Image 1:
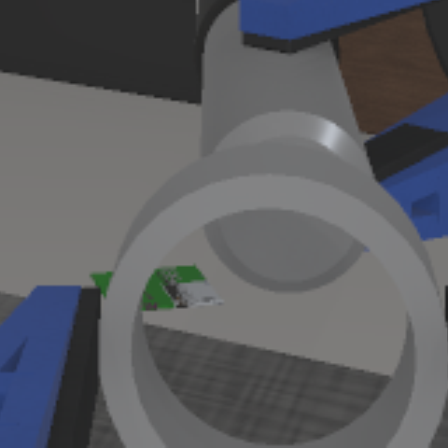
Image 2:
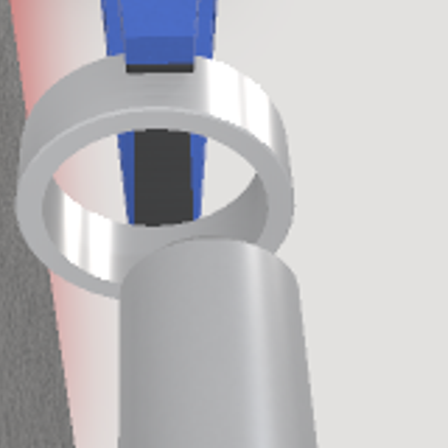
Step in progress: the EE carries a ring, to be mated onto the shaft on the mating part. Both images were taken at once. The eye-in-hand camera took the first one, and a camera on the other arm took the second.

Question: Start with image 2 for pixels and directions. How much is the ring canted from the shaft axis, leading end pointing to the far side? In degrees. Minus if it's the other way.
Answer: -3.1

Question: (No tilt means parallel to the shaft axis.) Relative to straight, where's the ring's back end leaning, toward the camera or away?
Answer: It's leaning away from the camera.
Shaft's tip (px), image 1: (289, 208)
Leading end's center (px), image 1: (273, 308)
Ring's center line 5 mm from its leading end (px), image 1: (273, 332)
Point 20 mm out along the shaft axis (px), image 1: (300, 290)
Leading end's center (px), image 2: (155, 211)
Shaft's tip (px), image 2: (208, 280)
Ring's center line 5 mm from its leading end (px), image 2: (154, 178)
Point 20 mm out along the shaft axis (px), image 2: (200, 136)
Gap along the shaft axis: 0.0109 m
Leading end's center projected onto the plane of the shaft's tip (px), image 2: (156, 294)
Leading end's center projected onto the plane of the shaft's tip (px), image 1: (269, 262)
